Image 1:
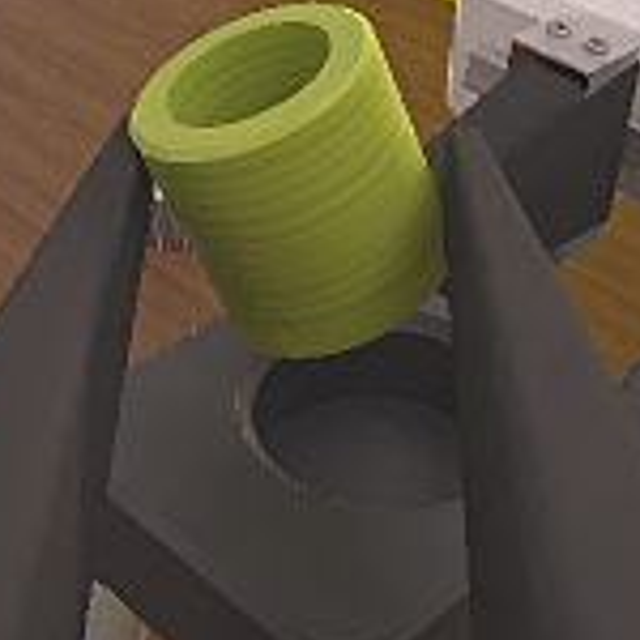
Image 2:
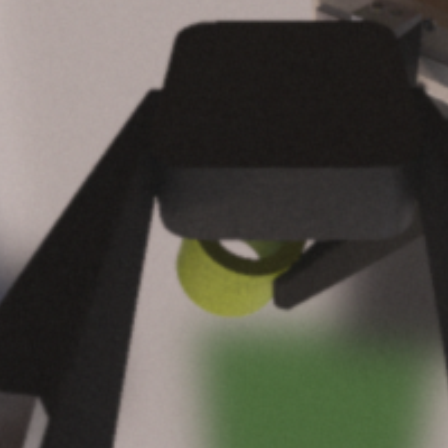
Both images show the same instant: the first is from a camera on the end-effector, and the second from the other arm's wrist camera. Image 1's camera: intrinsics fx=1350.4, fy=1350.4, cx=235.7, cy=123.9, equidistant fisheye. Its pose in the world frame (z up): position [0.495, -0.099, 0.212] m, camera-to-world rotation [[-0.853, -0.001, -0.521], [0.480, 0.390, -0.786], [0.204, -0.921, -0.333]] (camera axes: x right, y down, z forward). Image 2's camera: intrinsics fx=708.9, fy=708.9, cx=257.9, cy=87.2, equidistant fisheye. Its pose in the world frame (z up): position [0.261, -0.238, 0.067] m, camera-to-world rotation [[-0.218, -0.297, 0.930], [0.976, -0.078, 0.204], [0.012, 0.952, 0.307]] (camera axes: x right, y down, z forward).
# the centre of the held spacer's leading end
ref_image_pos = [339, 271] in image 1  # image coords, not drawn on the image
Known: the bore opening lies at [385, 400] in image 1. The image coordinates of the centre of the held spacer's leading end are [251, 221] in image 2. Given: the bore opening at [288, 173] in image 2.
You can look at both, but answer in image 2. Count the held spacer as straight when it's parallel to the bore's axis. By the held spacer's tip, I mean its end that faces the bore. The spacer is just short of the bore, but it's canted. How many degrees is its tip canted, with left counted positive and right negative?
-14°

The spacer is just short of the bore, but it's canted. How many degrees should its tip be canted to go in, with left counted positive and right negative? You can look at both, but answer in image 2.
+14°

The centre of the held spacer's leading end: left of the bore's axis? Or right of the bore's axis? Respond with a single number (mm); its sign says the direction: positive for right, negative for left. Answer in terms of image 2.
-8.8

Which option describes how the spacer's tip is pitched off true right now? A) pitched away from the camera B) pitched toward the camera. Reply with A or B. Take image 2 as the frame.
B

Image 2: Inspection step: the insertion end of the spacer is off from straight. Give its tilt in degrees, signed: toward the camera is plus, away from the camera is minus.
18°
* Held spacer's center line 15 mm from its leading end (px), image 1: [293, 171]
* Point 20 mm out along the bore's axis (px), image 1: [398, 267]
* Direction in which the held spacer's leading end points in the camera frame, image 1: [0.38, 0.79, 0.48]
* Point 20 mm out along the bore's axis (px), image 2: [288, 236]
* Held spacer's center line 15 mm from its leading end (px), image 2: [237, 248]
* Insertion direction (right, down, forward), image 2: [-0.03, -0.83, -0.56]
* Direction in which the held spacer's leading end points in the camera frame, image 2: [0.23, -0.61, -0.76]
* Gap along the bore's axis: 14.5 mm
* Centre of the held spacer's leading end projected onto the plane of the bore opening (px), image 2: [248, 174]
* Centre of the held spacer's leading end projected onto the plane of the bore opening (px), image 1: [333, 364]

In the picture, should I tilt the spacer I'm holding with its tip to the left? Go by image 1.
Yes

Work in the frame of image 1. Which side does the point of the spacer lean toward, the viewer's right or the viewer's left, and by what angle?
The viewer's right, 22°
